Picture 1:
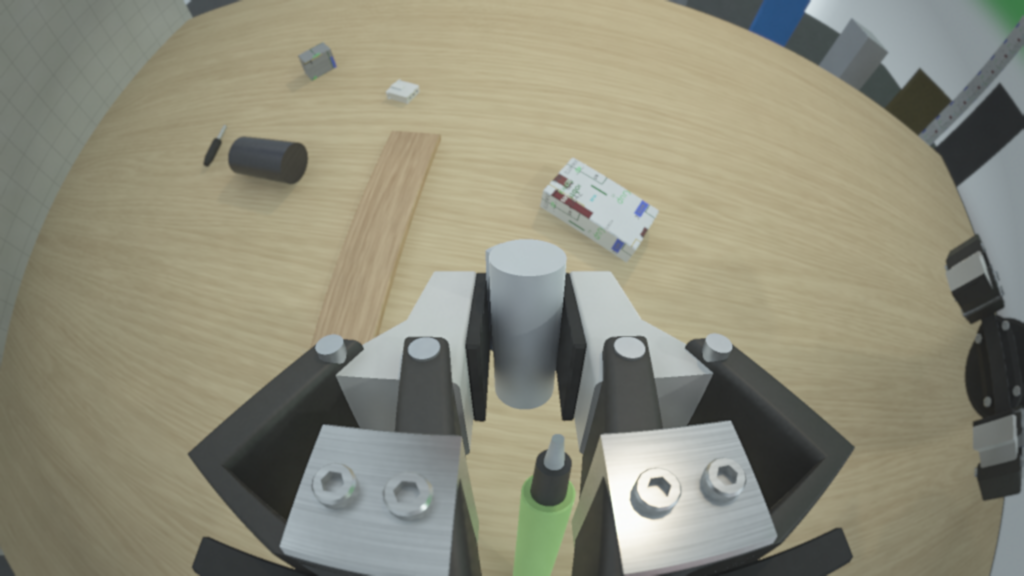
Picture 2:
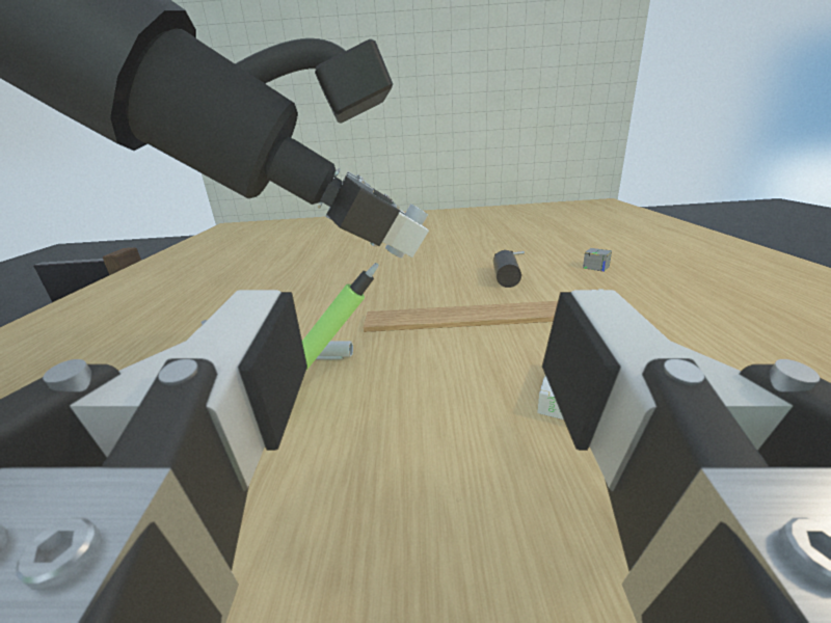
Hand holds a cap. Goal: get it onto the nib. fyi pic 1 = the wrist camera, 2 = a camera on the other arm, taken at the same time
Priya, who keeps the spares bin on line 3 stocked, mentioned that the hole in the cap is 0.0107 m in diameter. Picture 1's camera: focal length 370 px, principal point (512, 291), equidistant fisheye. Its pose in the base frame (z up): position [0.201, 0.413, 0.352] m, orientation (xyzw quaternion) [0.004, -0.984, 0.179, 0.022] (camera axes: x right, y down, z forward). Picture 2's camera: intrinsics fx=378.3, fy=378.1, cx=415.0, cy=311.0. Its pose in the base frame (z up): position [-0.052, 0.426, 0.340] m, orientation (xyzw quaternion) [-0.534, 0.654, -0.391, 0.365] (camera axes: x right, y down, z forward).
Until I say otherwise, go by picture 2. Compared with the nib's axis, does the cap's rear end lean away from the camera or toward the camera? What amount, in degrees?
0°
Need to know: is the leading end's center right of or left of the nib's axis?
right
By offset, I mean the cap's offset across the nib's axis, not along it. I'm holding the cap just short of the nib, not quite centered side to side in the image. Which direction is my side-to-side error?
Rightward.
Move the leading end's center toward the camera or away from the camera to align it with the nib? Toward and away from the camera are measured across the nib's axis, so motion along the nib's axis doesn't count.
toward
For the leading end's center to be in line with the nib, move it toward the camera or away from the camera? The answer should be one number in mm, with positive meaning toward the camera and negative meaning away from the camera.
9.5
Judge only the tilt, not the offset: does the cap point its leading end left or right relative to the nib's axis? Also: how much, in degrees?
8° right
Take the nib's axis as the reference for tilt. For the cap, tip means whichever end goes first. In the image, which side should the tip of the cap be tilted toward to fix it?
Left
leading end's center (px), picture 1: (524, 387)
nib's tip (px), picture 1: (558, 438)
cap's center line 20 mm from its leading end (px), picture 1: (526, 318)
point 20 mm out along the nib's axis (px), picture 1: (568, 373)
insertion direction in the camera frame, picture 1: [-0.03, 0.90, 0.44]
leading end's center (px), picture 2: (393, 253)
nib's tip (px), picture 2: (377, 263)
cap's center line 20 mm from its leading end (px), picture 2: (408, 227)
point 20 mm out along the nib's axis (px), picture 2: (396, 239)
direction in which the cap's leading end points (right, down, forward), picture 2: [-0.52, 0.82, 0.24]
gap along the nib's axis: 10.9 mm
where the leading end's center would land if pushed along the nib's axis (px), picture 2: (383, 265)
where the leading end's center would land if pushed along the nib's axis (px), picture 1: (521, 420)
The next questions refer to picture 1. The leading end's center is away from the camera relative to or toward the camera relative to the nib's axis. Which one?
away
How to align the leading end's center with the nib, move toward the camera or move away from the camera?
toward
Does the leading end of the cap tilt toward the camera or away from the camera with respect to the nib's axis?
away
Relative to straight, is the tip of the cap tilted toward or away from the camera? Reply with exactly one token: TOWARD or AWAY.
AWAY
